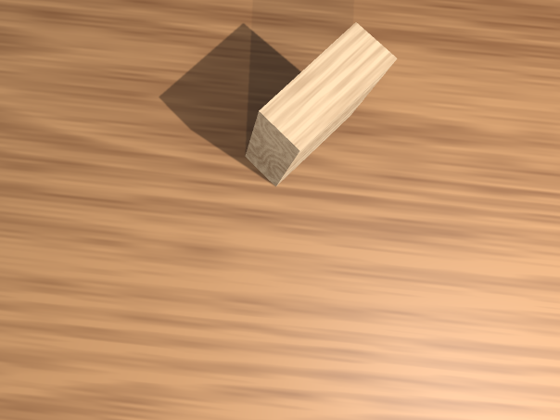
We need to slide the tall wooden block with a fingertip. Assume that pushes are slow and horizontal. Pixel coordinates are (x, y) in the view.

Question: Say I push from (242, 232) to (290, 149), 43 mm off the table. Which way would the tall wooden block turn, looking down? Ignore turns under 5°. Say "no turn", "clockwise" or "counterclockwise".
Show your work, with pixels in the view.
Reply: In the view, it goes mostly up.
The center of mass is at (311, 113). Projected to the push's height, it's at (318, 102).
The push's line passes through the center of mass.
Pushing up, through the center of mass, slides it with almost no turn.
Answer: no turn
